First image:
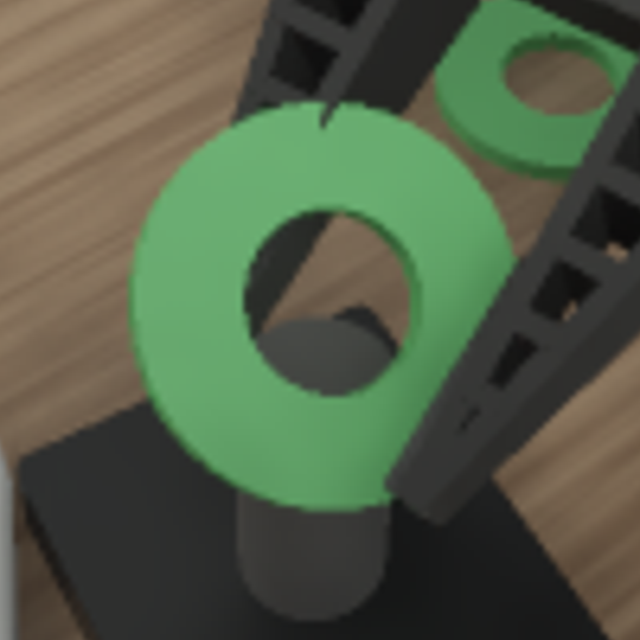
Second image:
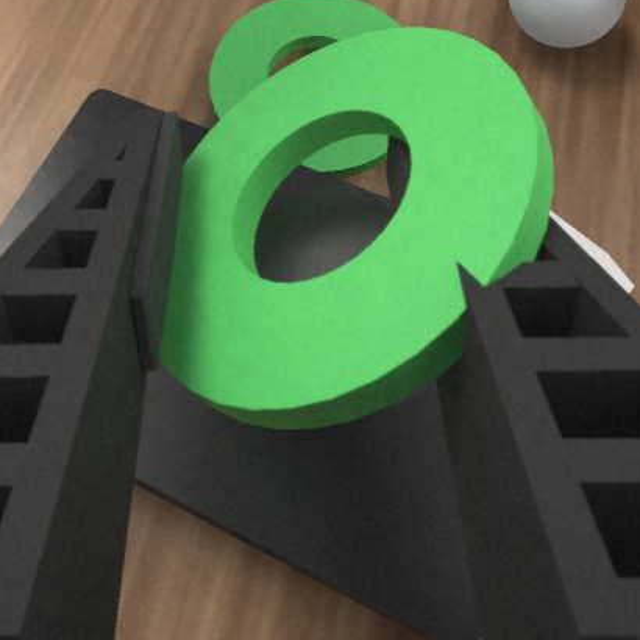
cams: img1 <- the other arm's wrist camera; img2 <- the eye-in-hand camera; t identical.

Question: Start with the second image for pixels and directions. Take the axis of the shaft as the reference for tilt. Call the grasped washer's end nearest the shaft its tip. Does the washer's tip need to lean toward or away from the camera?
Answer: It needs to lean away from the camera.
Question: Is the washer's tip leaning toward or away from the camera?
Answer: It's leaning toward the camera.
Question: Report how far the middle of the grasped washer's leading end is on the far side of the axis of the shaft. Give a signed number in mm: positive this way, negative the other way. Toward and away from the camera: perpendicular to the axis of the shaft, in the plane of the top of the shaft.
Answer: -0.9
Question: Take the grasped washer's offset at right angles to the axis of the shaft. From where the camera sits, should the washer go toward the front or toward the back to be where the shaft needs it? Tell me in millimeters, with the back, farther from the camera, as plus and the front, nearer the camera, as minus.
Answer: +0.9 mm
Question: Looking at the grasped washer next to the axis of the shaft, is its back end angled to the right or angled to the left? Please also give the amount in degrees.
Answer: Left, 33°
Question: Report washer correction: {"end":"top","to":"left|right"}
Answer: {"end":"top","to":"right"}
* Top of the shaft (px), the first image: [317, 384]
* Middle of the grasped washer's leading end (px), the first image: [323, 304]
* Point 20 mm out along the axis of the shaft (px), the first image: [319, 289]
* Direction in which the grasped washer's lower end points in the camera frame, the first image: [-0.31, 0.21, 0.93]
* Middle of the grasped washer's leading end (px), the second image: [337, 214]
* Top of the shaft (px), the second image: [331, 260]
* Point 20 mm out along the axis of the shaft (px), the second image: [338, 190]
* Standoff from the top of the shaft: 16.1 mm
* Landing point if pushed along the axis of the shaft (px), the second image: [332, 267]
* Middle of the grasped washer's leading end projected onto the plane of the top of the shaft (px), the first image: [321, 379]
